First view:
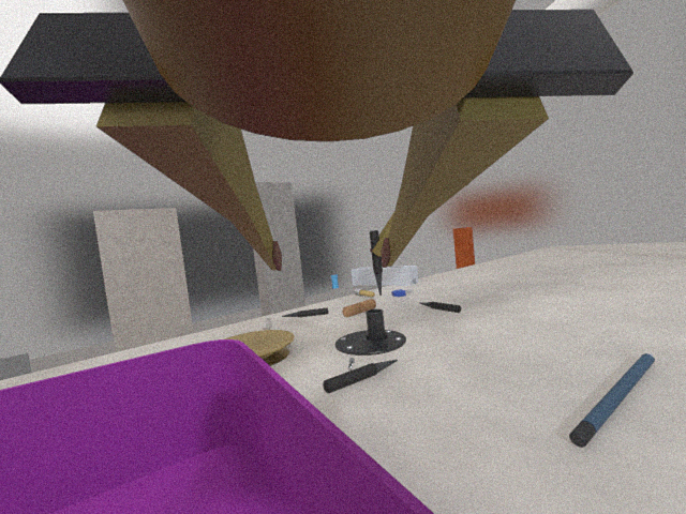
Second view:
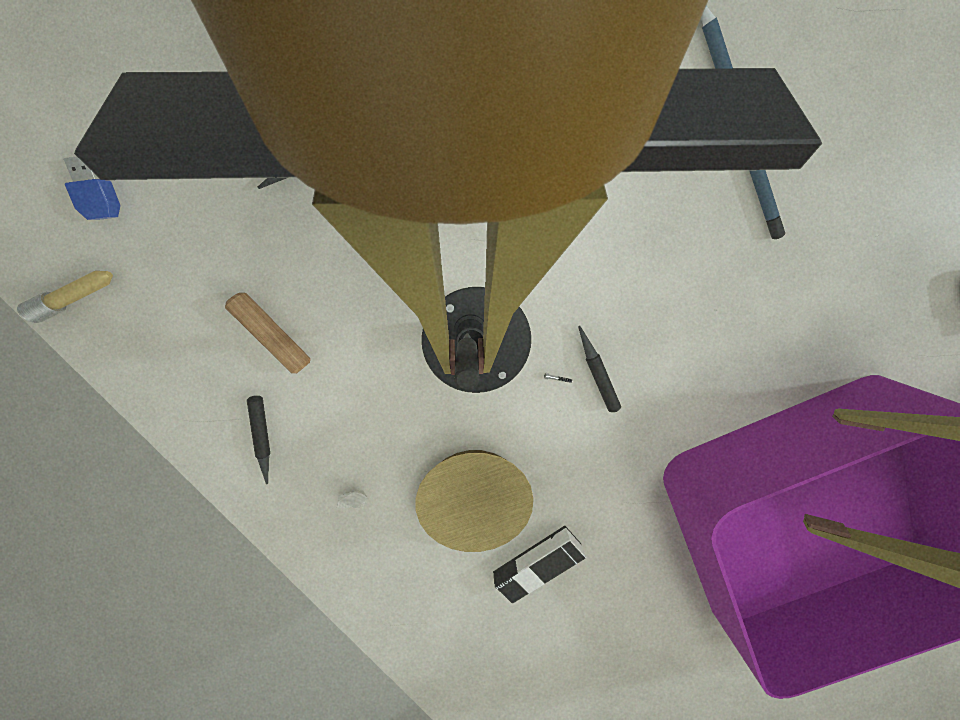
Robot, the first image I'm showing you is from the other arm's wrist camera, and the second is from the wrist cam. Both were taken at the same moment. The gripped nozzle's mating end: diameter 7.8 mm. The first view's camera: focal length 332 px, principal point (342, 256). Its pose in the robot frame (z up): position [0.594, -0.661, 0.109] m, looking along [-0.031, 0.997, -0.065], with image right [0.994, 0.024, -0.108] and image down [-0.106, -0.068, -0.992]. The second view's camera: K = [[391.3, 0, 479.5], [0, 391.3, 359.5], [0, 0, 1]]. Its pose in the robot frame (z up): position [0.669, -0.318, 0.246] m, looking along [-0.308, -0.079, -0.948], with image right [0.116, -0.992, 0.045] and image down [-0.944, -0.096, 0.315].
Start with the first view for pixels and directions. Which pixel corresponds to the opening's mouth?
(374, 311)

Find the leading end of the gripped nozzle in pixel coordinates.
(380, 295)

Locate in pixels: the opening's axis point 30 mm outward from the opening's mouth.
(371, 281)

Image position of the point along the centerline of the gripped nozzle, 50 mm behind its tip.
(375, 246)

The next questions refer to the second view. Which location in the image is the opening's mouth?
(471, 342)

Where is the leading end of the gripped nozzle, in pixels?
(467, 334)

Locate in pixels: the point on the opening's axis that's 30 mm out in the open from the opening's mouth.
(472, 359)

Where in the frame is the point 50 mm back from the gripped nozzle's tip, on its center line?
(466, 365)

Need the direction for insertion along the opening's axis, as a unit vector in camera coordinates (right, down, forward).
[-0.04, -0.32, 0.95]

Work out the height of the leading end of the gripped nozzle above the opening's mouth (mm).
14.4 mm

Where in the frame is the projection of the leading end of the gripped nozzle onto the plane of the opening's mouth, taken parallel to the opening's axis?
(466, 328)

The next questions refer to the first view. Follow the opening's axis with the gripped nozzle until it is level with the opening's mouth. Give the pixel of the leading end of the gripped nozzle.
(382, 309)

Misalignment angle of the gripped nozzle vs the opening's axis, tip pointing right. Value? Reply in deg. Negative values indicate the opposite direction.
0

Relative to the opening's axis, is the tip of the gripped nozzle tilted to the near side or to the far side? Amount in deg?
Near side, 1°

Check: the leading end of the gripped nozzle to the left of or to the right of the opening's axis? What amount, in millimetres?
Right, 8.0 mm

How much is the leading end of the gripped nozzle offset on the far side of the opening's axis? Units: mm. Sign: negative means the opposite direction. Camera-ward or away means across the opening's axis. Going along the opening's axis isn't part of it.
4.0

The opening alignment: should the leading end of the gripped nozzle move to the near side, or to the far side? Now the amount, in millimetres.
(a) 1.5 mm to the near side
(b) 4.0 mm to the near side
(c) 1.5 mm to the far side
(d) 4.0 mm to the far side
b
